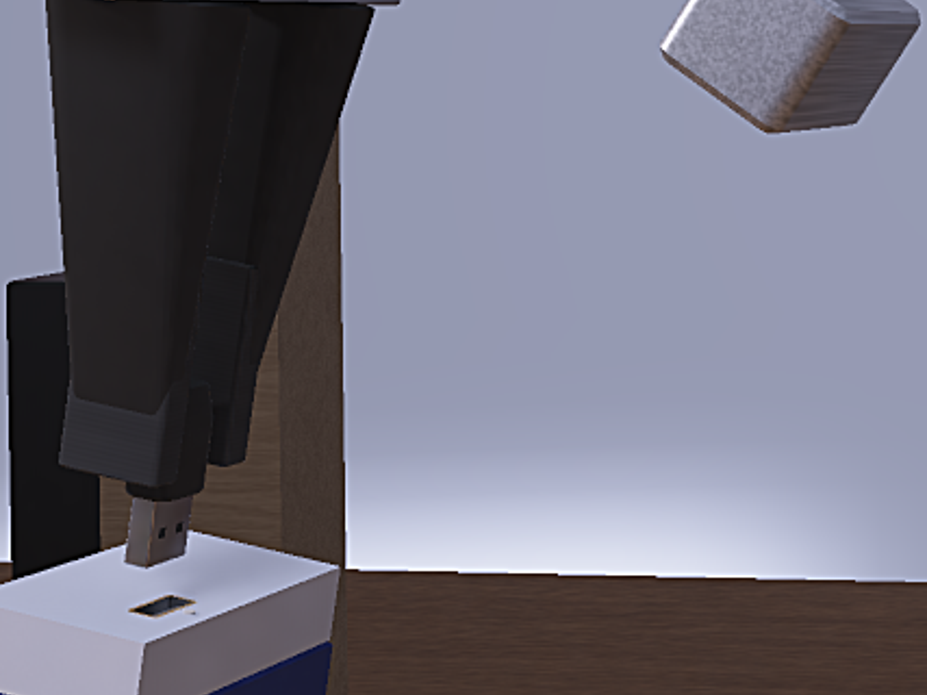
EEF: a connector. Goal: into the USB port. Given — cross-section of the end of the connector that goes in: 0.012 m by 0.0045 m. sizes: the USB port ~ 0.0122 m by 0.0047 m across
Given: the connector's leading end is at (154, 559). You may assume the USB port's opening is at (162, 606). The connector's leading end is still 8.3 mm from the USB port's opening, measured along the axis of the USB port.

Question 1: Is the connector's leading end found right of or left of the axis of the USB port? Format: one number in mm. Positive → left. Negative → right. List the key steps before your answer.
Tip at (154, 559), USB port at (162, 606)
Gap along the axis ≈ 8.3 mm
Pushed straight in, it lands at (148, 606)
Its miss has a component of 14.3 px left
Scale that way ≈ 6.05 px/mm
Offset = 14.3 / 6.05 = 2.4 mm
Final answer: 2.4
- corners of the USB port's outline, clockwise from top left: (130, 610), (170, 596), (194, 602), (154, 616)
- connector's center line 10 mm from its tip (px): (162, 503)
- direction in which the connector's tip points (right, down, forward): [-0.16, 0.98, 0.07]
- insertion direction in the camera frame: [-0.16, 0.98, 0.07]
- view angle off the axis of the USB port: 73 degrees
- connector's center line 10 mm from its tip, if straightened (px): (162, 503)
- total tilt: 0 degrees
